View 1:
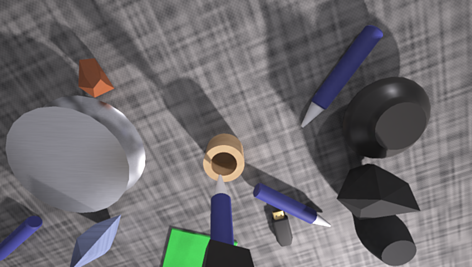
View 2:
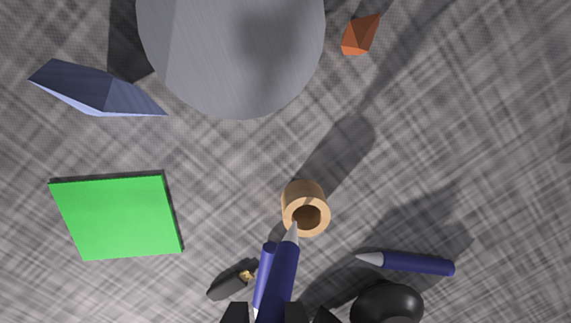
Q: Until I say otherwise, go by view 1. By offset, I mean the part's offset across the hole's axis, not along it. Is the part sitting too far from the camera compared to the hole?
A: Yes
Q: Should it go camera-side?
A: Yes.
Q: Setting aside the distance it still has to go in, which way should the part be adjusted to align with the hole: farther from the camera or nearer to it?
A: Nearer
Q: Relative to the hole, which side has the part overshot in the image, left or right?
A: Left
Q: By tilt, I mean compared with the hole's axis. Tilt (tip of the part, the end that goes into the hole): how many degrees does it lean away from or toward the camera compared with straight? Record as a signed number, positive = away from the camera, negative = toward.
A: -16.9°
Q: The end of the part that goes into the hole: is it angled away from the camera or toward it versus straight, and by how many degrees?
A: Toward the camera, 16.9°
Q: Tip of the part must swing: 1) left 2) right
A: 2
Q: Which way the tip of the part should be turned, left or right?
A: It should be turned to the right.
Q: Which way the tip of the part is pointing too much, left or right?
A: It points too much to the left.
